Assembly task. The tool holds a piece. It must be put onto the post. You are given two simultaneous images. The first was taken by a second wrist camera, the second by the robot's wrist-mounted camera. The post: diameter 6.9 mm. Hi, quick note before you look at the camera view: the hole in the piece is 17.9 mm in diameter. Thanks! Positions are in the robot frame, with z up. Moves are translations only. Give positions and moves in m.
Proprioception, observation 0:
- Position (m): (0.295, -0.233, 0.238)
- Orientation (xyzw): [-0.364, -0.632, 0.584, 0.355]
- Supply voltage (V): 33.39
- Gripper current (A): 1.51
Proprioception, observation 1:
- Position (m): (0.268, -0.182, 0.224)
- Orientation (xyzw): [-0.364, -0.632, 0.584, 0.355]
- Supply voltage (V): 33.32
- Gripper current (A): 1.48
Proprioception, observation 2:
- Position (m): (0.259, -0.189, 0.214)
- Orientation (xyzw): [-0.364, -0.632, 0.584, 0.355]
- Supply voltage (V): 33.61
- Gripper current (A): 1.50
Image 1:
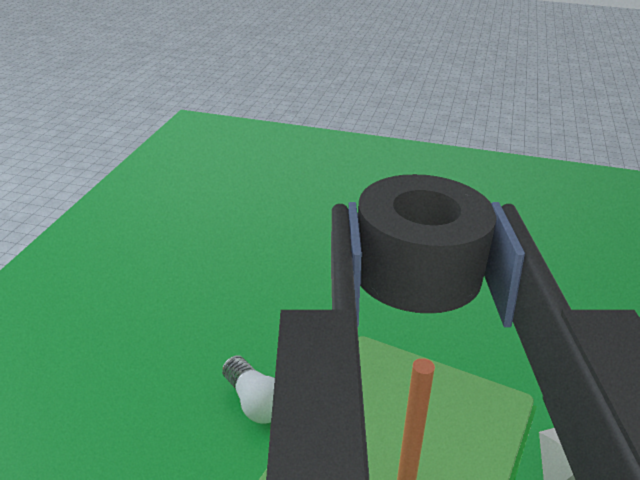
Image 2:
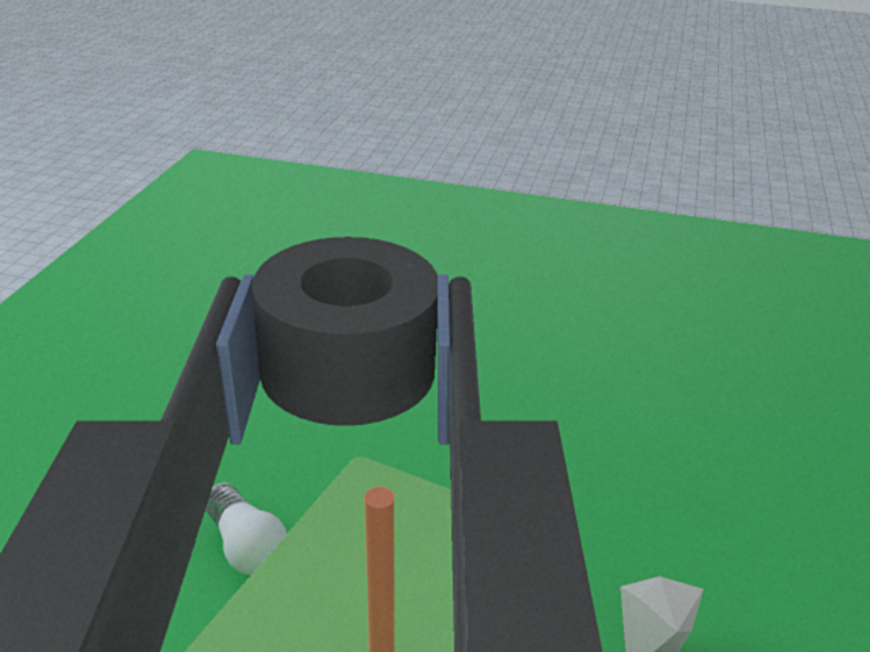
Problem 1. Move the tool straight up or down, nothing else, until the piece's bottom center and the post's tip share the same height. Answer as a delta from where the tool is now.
(0.000, 0.000, -0.037)
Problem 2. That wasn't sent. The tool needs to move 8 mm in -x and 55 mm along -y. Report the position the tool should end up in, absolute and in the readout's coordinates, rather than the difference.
(0.251, -0.244, 0.214)
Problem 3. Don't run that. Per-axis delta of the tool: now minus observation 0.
(-0.036, 0.044, -0.024)
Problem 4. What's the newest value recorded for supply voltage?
33.61 V
